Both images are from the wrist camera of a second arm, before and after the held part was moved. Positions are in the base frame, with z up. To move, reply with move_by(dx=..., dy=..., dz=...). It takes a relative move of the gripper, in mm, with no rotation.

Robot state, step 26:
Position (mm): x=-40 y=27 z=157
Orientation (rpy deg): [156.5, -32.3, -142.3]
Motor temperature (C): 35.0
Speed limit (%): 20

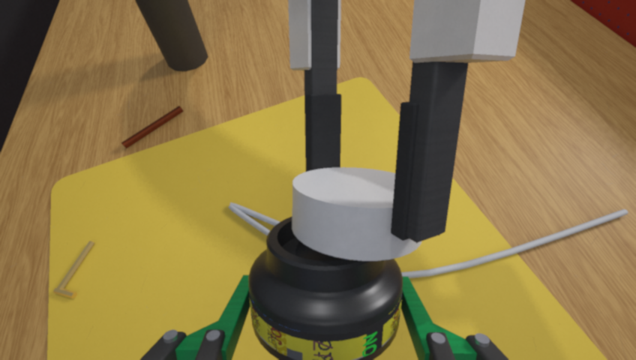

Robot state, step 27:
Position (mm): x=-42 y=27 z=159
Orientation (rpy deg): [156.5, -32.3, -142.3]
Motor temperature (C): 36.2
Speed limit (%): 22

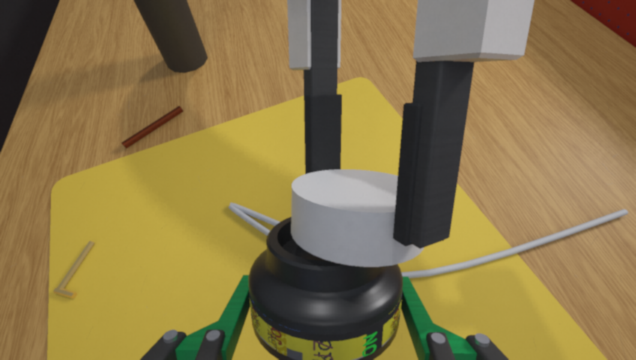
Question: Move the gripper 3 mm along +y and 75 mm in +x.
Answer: move_by(dx=75, dy=3, dz=0)
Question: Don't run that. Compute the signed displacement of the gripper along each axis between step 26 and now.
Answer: x=-2 y=0 z=2
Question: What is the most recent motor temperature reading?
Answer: 36.2 C
